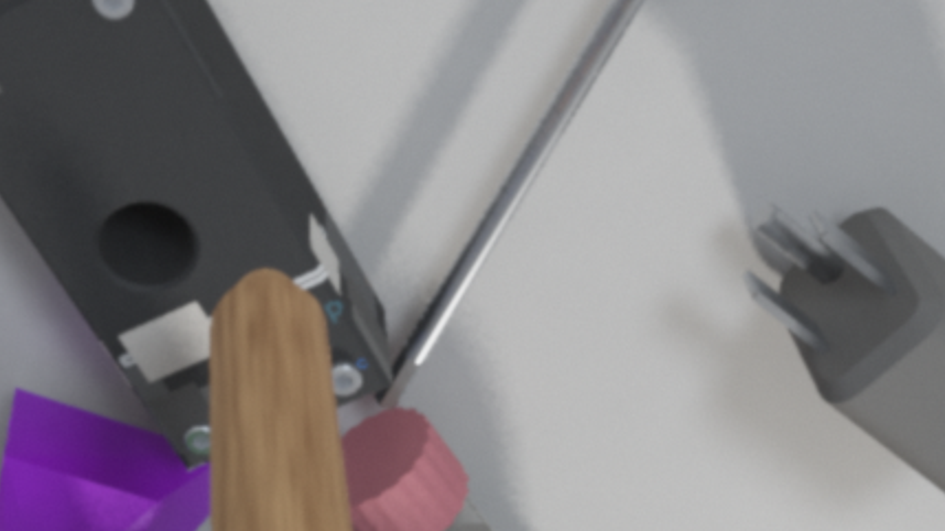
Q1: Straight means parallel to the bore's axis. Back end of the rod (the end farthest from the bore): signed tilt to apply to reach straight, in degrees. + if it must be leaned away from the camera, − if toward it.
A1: 2°

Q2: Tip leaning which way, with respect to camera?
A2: Away from the camera.

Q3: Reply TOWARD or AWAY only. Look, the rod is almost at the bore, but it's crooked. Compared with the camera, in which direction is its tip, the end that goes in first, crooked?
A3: AWAY

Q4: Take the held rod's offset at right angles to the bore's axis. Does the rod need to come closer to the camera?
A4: No.

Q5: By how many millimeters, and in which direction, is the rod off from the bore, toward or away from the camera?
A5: 13.8 mm toward the camera

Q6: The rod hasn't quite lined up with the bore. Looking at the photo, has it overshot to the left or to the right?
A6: It has overshot to the right.

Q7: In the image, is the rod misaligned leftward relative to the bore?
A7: No

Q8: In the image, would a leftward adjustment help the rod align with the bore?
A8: Yes

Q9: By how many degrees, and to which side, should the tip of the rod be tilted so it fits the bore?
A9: 2° to the right
